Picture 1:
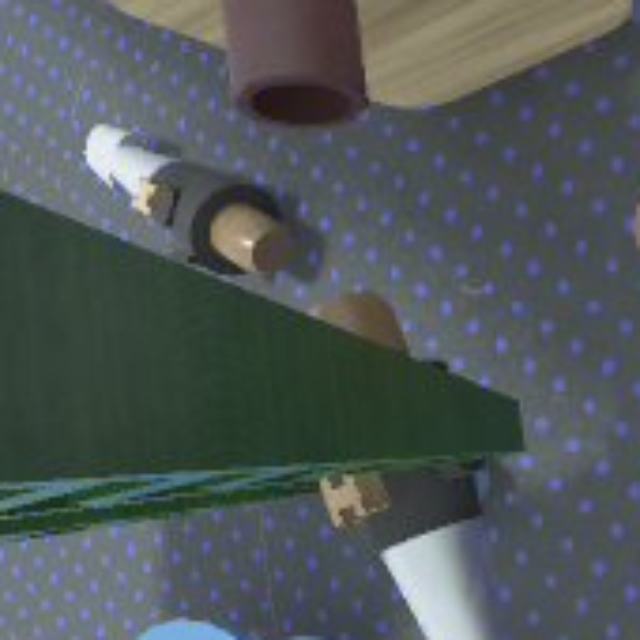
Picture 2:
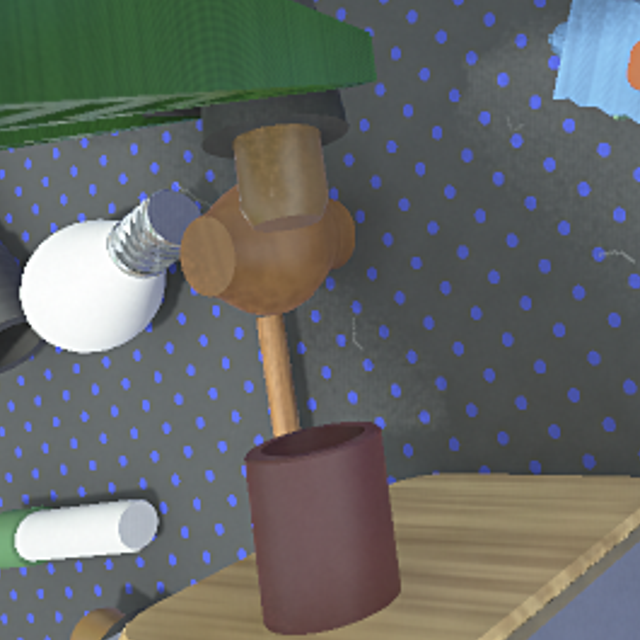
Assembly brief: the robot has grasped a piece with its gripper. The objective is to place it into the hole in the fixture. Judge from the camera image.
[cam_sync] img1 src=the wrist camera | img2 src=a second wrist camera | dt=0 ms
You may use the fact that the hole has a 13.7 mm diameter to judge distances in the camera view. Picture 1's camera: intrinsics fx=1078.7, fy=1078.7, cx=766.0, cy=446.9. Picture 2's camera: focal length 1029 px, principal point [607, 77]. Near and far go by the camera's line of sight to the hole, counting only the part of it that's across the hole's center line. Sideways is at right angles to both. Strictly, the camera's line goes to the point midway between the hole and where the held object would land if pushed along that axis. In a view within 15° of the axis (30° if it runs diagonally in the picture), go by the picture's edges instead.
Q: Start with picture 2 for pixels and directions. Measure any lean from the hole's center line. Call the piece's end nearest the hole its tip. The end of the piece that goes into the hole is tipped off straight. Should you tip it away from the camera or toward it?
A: away
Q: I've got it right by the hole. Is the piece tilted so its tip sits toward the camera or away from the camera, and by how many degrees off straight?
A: Tip toward the camera, 13°
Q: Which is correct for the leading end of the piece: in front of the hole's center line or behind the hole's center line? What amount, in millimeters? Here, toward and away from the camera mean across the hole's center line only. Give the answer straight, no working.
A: behind, 2.5 mm
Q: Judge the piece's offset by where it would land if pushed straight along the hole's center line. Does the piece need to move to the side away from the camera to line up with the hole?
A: No
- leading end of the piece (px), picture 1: [344, 303]
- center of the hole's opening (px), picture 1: [302, 104]
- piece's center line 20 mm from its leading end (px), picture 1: [393, 434]
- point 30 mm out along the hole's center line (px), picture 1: [326, 309]
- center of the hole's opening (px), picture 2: [313, 439]
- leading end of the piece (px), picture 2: [288, 223]
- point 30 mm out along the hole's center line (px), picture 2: [286, 219]
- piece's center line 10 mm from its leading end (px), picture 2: [279, 155]
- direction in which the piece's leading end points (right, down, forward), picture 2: [0.22, 0.93, -0.29]
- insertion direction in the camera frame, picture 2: [0.15, 0.99, -0.08]
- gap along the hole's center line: 29.4 mm
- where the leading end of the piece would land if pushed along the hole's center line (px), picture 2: [314, 435]
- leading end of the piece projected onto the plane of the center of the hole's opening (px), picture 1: [321, 104]
